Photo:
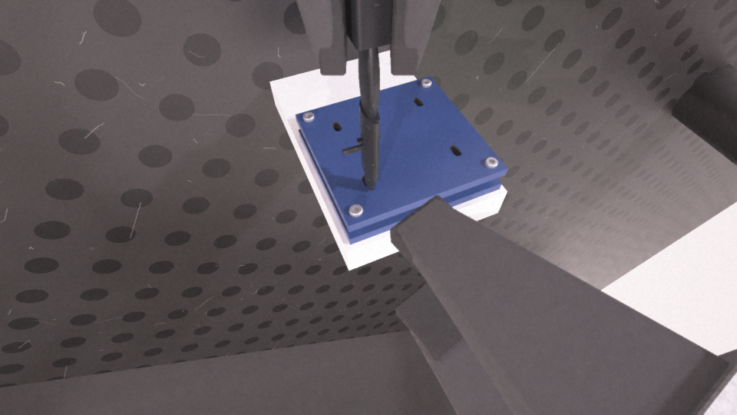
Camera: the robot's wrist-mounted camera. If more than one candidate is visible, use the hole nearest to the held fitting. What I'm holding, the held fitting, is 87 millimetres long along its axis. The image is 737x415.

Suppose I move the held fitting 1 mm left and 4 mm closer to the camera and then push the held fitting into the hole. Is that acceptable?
Not yet. That move goes the wrong way. Roll the held fitting 2 degrees counterclockwise, as seen from its rear end. Move the held fitting 1 mm left and 4 mm farther from the camera. Then guide it straight in.
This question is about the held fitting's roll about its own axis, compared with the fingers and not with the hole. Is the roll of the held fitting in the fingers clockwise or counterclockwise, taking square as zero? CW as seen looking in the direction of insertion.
Counterclockwise
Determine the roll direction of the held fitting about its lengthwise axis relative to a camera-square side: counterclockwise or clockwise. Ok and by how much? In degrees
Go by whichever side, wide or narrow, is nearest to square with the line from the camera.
Counterclockwise, 21 degrees
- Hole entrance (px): [366, 180]
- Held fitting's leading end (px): [370, 184]
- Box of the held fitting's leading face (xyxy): [365, 179, 375, 190]
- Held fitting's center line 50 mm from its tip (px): [369, 88]
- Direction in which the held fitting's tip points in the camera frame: [0.01, 0.59, 0.81]
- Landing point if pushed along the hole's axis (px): [370, 187]
